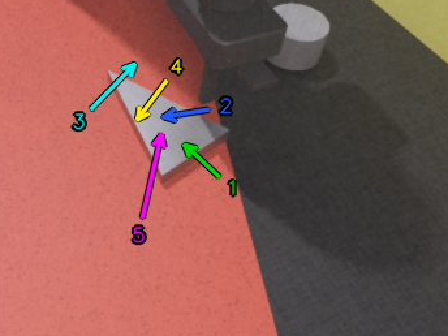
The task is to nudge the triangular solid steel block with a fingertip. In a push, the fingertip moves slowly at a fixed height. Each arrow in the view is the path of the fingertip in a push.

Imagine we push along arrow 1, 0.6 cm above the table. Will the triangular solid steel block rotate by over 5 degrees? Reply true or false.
false
